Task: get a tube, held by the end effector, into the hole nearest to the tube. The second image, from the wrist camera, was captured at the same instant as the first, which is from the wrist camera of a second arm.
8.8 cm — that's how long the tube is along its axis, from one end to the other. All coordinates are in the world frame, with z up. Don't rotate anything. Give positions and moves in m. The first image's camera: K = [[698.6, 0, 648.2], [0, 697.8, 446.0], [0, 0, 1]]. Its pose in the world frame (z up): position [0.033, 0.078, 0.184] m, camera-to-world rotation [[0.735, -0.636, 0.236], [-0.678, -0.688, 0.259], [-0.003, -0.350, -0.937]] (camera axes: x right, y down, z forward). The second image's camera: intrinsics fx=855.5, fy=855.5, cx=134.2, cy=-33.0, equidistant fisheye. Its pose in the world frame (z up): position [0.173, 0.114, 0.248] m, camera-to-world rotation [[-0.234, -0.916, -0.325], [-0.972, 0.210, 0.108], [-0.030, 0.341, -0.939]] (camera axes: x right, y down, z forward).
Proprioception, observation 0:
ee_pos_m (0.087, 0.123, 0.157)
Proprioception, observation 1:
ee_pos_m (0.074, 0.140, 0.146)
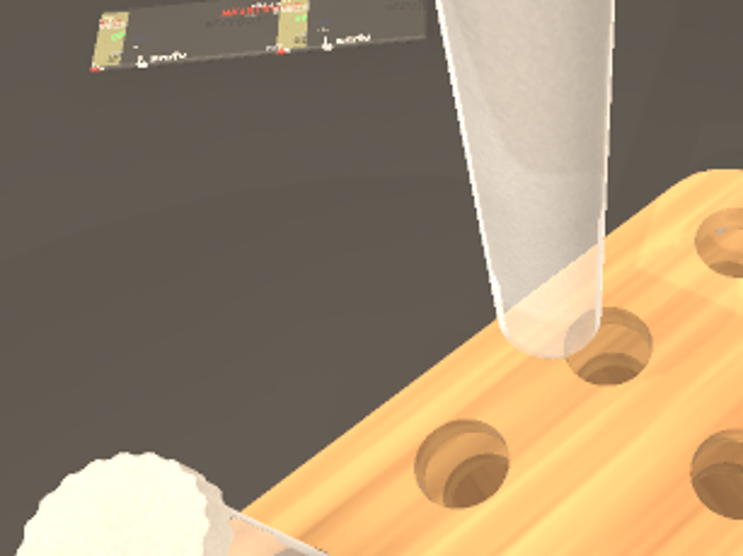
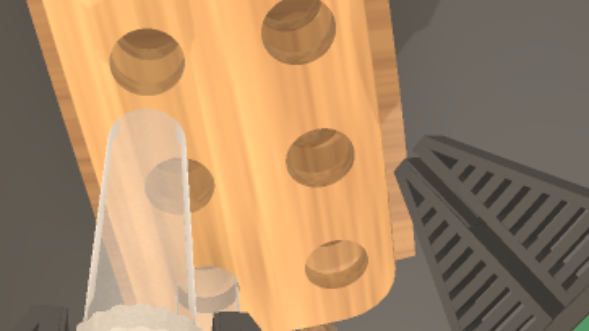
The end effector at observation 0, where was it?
(0.087, 0.123, 0.157)
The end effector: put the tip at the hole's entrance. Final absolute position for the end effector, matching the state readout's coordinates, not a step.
(0.085, 0.138, 0.124)
